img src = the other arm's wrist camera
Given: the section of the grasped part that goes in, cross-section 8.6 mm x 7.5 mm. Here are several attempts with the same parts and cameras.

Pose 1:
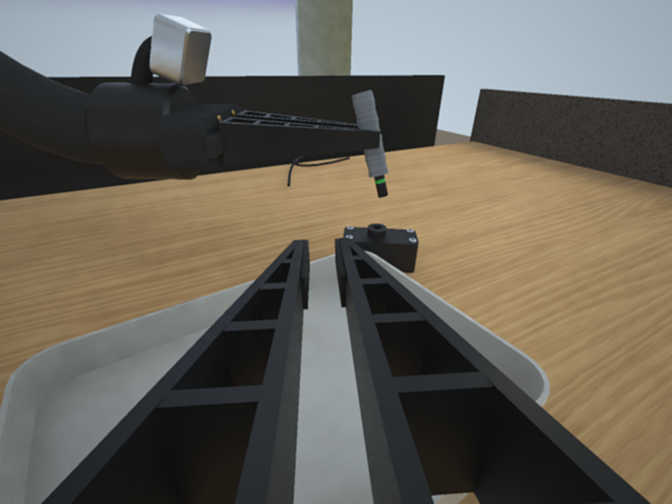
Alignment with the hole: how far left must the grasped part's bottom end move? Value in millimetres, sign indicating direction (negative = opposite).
3.1
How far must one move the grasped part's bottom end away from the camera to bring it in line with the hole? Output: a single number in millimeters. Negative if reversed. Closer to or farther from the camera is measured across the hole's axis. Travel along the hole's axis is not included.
2.5
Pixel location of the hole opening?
(377, 227)

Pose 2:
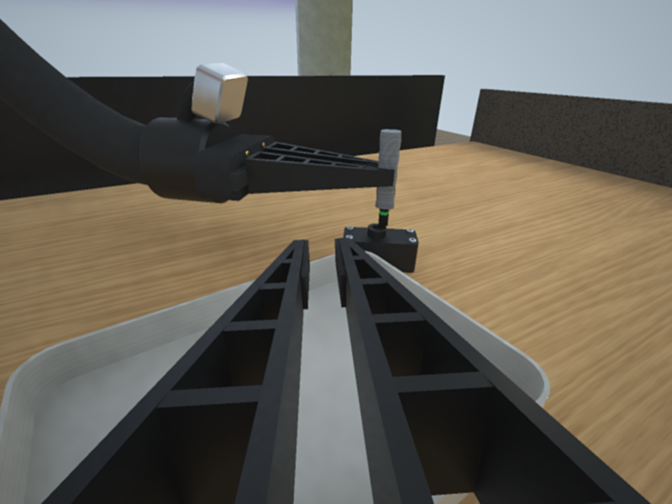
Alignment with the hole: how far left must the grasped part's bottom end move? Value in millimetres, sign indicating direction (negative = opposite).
5.0
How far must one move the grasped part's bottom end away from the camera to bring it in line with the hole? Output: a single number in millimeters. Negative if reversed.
-2.8
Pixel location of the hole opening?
(377, 227)

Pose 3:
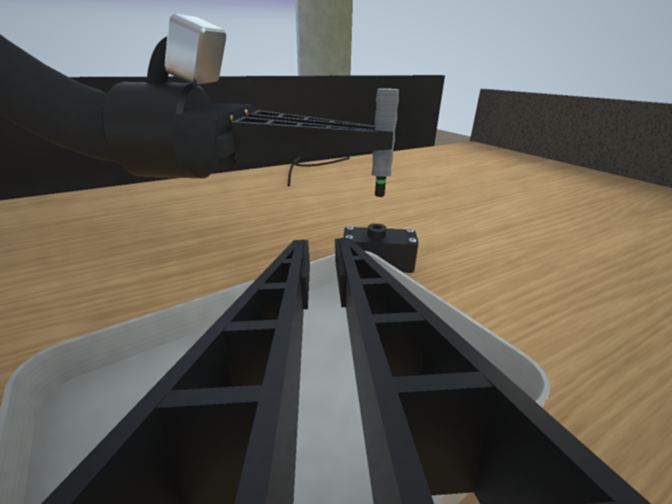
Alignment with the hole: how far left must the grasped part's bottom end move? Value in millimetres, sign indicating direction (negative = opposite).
0.0
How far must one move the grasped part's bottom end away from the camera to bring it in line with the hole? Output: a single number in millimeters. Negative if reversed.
0.0
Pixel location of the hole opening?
(377, 227)

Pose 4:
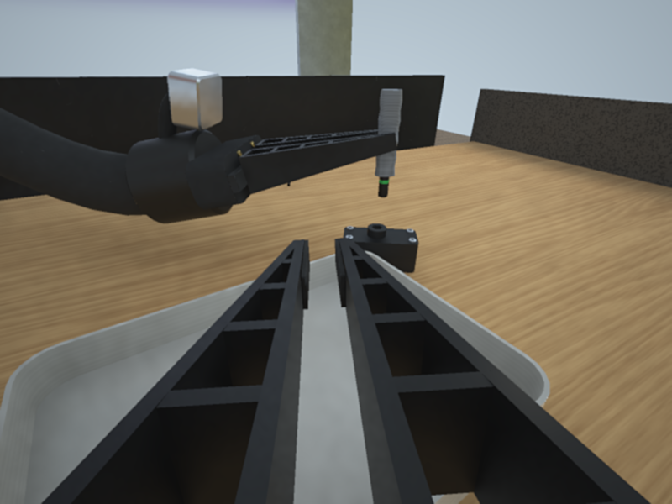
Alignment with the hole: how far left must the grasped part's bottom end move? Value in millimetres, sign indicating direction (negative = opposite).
2.7
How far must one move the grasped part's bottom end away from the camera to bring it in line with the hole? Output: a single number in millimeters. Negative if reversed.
0.1
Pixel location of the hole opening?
(377, 227)

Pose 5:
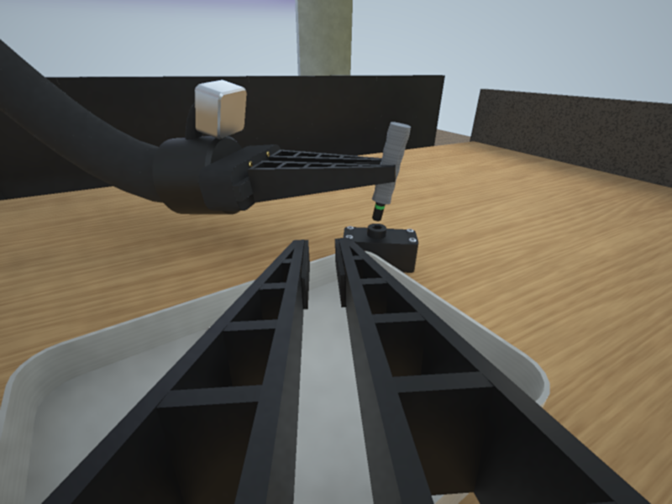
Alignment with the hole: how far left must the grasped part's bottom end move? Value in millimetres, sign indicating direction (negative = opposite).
-1.1
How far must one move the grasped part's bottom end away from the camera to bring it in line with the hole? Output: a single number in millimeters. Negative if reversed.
-1.1
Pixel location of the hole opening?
(377, 227)
